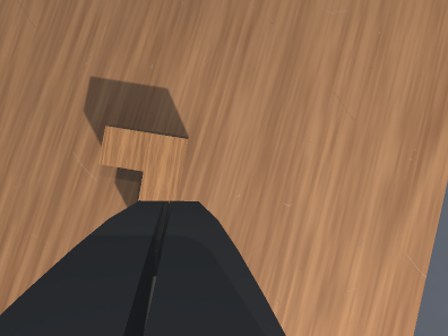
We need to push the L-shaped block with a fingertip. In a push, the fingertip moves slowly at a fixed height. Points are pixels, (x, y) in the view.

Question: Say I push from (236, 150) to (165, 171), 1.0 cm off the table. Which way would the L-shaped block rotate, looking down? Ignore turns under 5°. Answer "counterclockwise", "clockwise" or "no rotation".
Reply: no rotation
